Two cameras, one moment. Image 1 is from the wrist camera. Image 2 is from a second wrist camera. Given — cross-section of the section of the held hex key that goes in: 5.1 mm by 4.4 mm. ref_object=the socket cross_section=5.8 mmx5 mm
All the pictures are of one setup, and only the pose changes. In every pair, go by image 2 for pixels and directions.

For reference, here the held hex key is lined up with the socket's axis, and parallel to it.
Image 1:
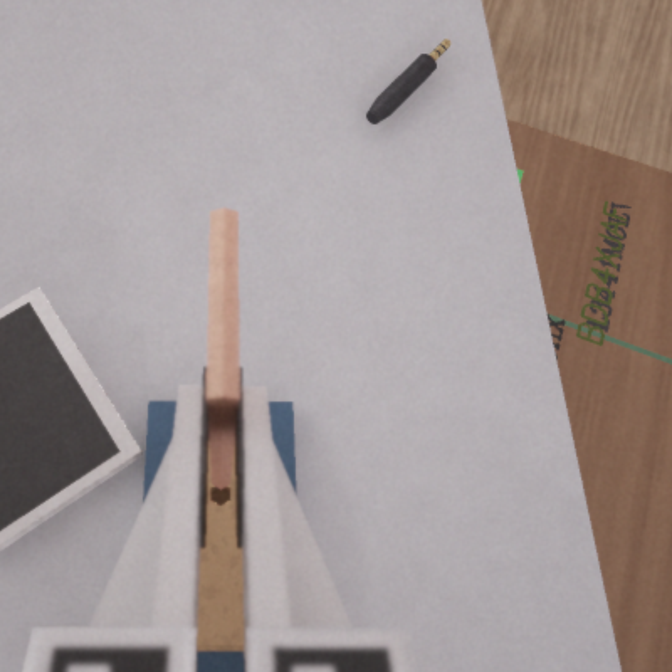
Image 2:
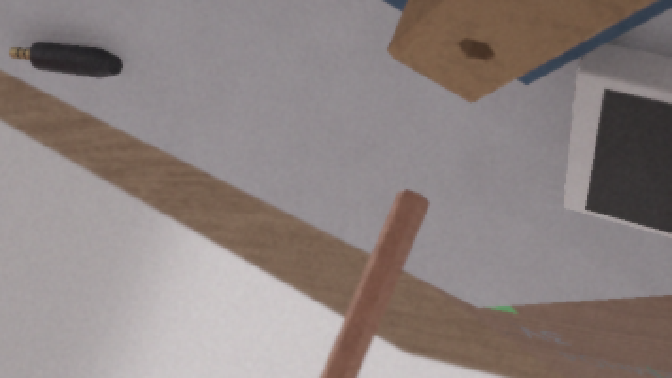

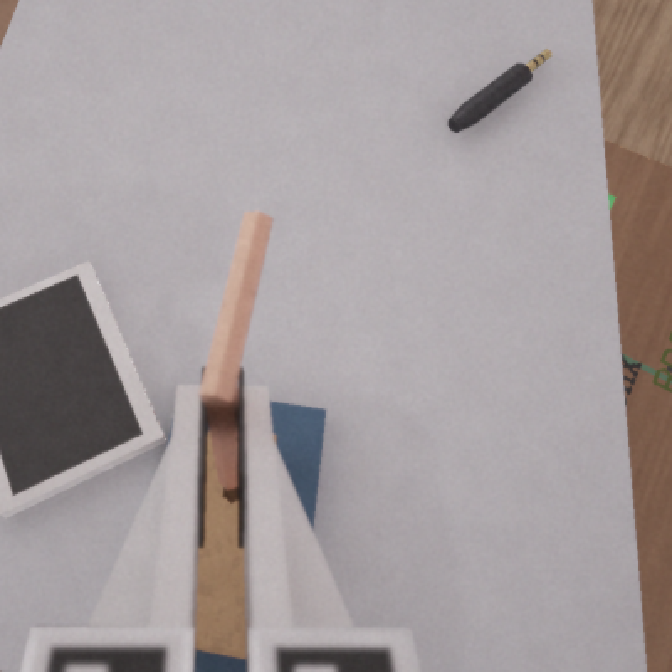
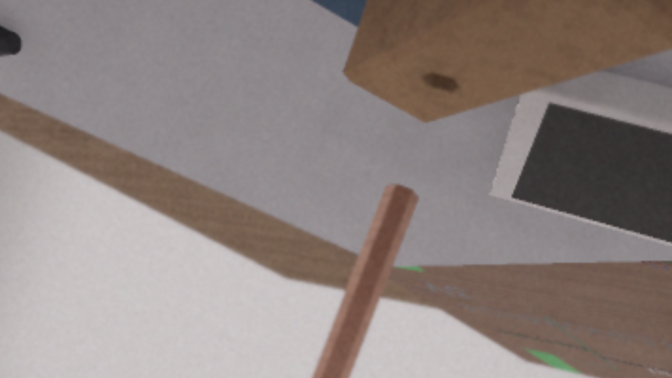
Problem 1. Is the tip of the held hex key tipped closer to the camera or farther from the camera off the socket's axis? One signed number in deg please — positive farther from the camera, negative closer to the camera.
1.3

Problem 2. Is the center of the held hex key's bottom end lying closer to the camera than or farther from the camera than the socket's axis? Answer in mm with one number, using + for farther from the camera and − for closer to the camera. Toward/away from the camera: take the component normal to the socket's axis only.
0

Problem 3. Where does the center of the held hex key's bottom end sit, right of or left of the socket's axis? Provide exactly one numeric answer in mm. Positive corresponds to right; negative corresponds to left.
0

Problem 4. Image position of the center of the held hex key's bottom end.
(403, 190)

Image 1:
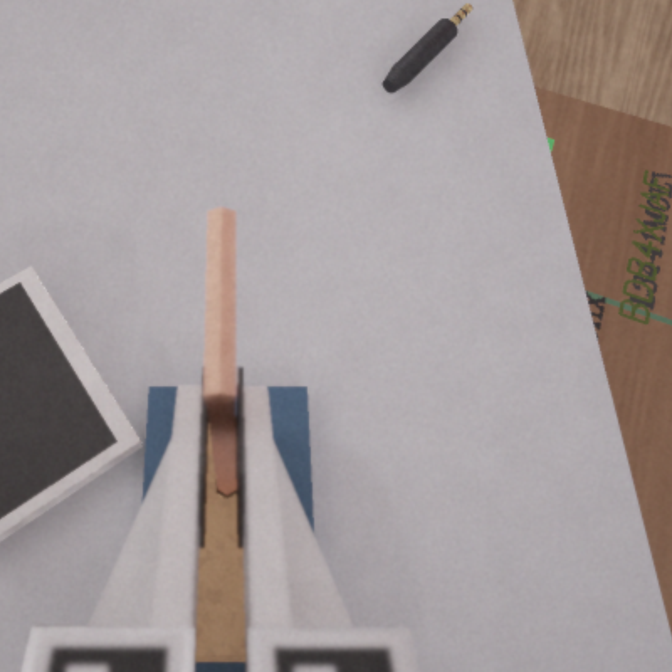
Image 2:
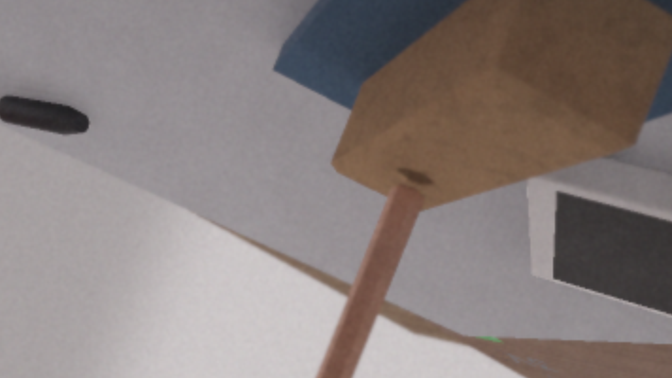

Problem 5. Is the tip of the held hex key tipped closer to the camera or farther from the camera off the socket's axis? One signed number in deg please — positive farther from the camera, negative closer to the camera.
0.0

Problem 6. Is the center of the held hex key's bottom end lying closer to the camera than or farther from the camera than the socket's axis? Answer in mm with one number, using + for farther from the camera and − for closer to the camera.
0

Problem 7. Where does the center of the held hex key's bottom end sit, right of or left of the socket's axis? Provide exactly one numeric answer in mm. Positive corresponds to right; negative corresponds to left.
0

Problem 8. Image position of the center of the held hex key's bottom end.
(409, 190)

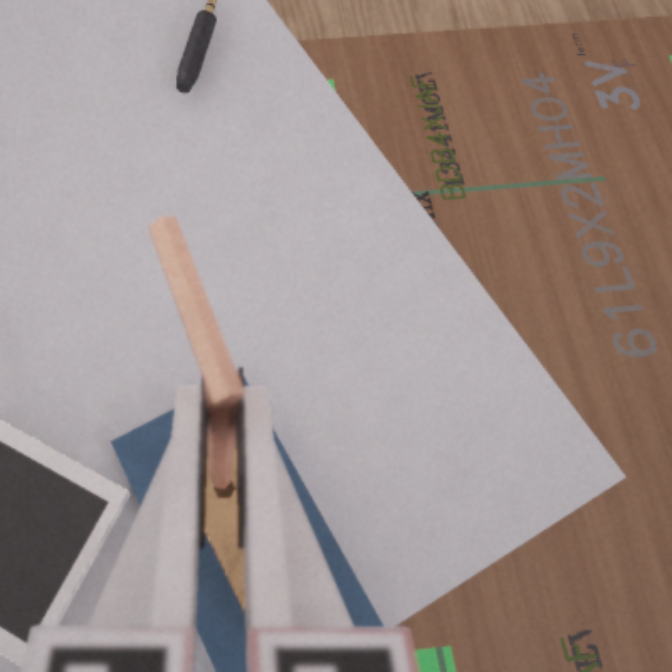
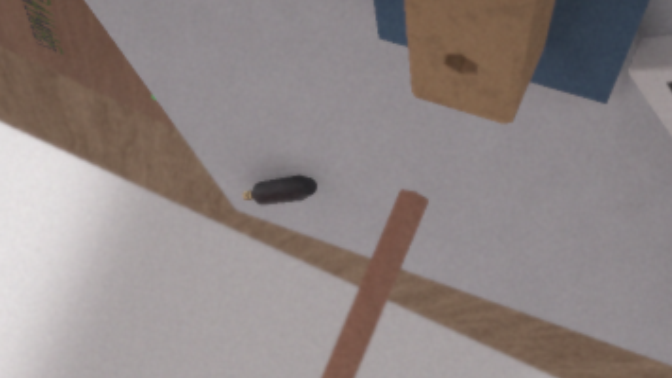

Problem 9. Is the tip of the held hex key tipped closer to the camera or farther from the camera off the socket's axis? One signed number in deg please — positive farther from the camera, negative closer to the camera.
0.0

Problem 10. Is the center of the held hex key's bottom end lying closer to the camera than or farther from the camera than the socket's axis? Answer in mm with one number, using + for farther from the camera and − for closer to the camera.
-1

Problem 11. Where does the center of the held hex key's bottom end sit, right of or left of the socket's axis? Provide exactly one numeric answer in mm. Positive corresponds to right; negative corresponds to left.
1

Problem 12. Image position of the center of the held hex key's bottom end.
(414, 196)

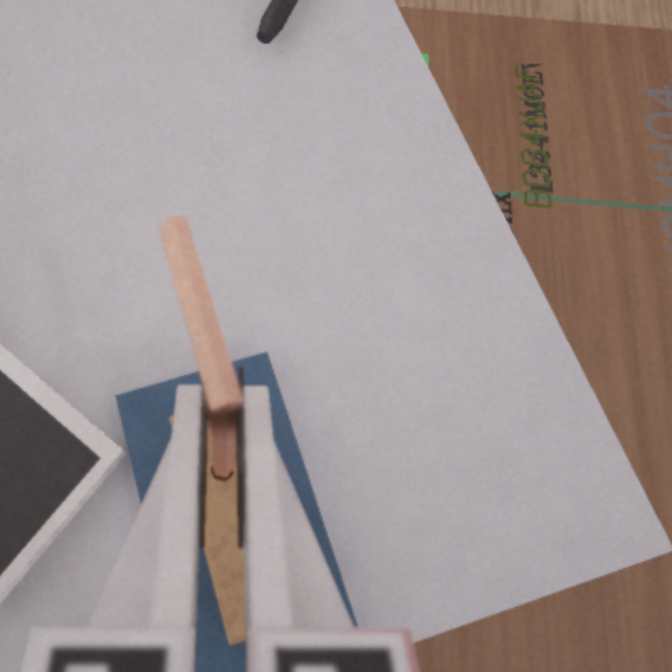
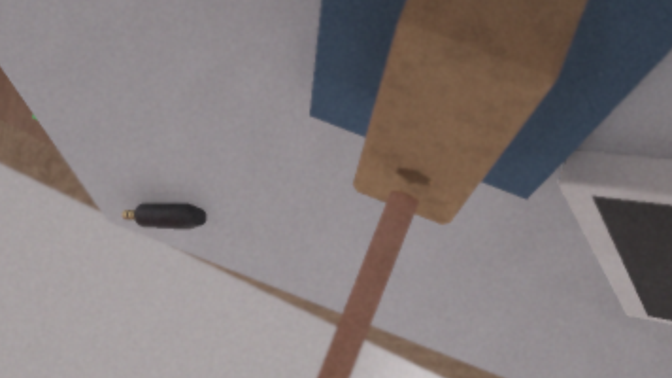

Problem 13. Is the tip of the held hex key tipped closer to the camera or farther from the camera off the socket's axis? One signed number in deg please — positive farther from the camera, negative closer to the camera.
0.1

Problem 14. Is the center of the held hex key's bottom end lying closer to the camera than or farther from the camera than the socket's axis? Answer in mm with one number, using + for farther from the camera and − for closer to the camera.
0

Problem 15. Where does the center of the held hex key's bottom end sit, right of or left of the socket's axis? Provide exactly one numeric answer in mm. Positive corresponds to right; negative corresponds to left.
0

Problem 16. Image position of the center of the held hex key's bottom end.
(404, 197)
